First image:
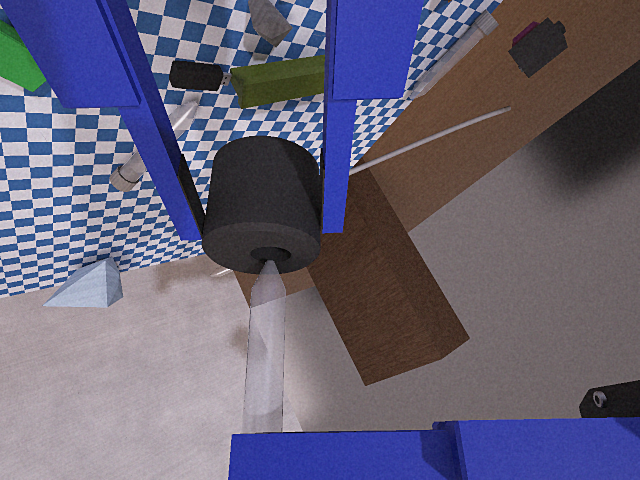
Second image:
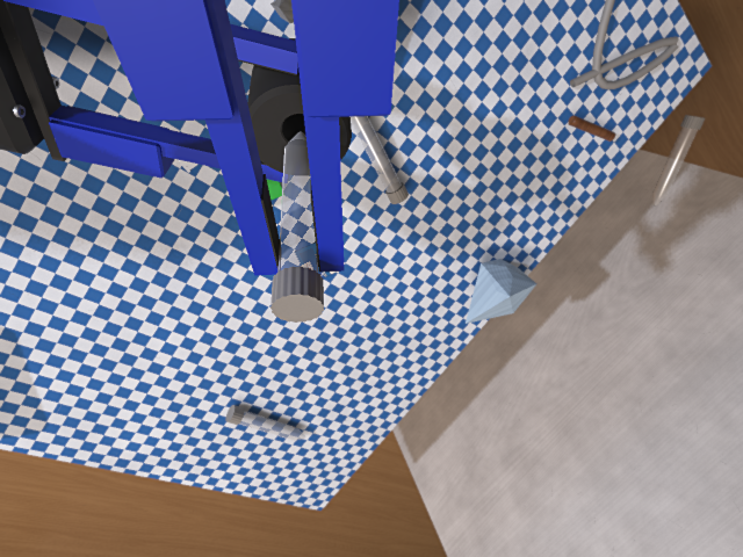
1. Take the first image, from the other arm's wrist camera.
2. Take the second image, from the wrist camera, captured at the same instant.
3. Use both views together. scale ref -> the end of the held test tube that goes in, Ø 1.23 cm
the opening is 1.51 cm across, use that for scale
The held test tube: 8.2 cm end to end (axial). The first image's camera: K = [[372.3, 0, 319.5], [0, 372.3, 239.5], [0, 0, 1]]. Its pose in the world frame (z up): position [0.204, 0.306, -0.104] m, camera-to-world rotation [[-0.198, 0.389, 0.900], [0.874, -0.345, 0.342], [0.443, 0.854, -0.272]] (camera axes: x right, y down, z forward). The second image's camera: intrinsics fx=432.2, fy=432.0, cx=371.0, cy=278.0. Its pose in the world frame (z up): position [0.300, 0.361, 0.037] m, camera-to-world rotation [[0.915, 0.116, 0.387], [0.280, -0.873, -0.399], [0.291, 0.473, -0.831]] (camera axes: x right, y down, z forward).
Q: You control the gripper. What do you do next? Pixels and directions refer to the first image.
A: It's lined up and straight, so push it straight in.
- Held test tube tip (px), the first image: (270,261)
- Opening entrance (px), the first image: (270,255)
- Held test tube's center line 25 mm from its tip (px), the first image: (266,329)
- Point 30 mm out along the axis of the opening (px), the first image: (266,337)
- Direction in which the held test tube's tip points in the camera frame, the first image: [-0.02, -0.90, 0.45]
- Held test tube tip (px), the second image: (300,135)
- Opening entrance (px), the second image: (300,131)
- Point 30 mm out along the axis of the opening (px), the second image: (300,181)
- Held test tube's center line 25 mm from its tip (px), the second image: (300,176)
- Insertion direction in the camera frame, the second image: [-0.09, -0.81, 0.58]
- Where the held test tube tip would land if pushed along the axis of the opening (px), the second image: (300,131)
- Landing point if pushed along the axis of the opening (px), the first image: (270,255)
